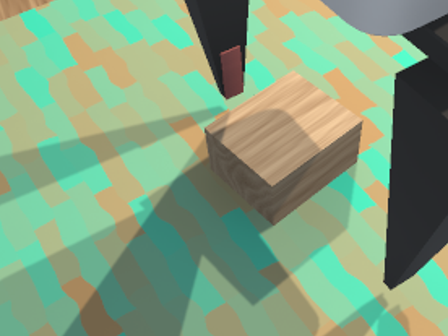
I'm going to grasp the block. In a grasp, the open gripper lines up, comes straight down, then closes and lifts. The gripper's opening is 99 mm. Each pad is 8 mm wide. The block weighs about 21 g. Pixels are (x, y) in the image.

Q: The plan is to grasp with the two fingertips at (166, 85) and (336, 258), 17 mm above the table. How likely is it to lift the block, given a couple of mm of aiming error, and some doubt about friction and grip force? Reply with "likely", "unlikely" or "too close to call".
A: likely
